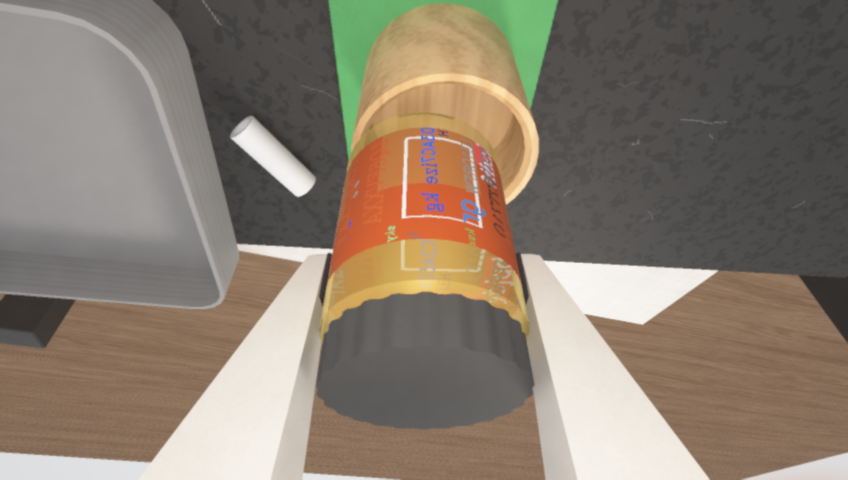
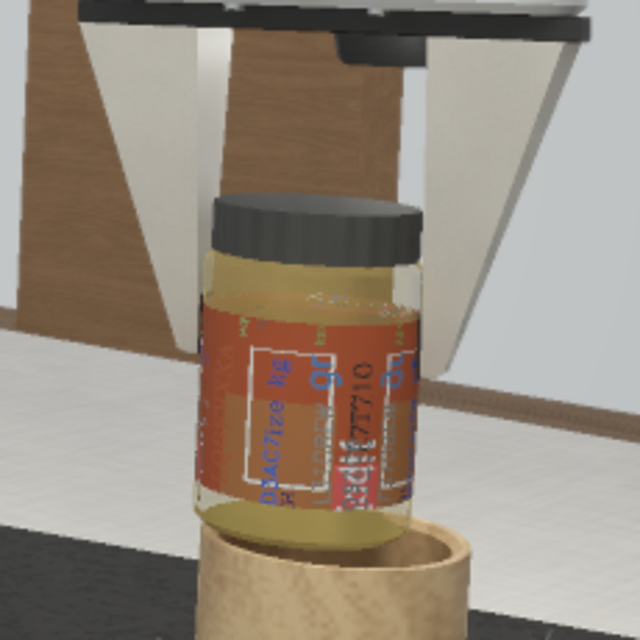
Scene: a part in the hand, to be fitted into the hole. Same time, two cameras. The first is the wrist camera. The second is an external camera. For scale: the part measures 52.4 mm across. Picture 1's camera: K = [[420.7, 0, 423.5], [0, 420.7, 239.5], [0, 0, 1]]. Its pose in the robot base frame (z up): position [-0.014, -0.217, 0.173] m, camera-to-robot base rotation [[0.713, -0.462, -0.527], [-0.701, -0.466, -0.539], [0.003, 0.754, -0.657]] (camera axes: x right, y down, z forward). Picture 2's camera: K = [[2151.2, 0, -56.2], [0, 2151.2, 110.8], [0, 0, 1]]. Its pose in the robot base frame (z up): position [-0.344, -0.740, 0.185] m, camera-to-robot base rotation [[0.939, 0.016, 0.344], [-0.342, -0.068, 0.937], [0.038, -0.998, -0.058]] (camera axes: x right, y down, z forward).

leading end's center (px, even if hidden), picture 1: (422,174)
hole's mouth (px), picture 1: (444,161)
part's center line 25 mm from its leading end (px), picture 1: (423,226)
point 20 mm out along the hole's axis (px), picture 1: (446,201)
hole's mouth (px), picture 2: (334,534)
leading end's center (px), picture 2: (300,523)
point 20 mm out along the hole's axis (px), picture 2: (338,453)
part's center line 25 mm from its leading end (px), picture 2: (306,421)
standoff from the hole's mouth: 2 mm
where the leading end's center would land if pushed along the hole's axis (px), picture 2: (300,533)
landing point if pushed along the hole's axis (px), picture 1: (422,170)
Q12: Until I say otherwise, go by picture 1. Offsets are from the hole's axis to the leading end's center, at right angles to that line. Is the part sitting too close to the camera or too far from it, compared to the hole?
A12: Too far
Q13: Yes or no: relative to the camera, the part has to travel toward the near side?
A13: Yes
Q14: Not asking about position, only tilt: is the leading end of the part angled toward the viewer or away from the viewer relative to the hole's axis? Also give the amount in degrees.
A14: 0 deg
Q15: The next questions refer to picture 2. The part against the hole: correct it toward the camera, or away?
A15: away
